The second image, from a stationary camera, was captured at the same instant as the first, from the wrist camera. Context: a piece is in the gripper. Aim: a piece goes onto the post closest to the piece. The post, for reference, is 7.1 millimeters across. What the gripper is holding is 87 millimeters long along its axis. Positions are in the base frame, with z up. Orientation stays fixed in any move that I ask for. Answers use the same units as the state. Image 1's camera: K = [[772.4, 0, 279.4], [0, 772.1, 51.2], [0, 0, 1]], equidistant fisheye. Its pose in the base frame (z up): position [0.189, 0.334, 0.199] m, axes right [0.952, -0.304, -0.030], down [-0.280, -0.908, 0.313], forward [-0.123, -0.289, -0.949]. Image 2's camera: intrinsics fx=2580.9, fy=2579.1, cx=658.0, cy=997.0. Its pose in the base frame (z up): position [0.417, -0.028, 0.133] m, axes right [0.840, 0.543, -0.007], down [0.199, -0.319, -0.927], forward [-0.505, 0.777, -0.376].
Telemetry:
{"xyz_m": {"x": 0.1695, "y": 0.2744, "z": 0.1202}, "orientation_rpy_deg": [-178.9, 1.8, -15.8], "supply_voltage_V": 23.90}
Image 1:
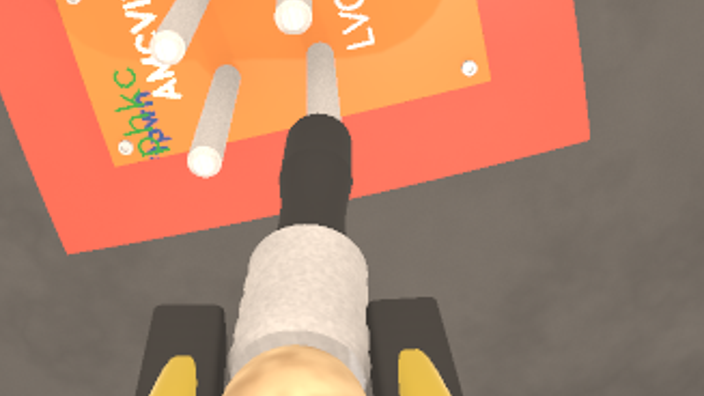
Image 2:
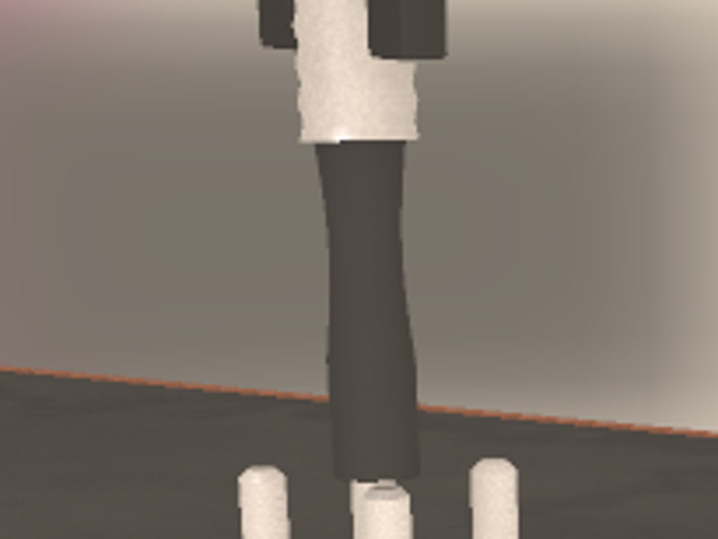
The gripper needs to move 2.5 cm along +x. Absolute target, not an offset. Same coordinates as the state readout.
{"x": 0.1945, "y": 0.2744, "z": 0.1202}
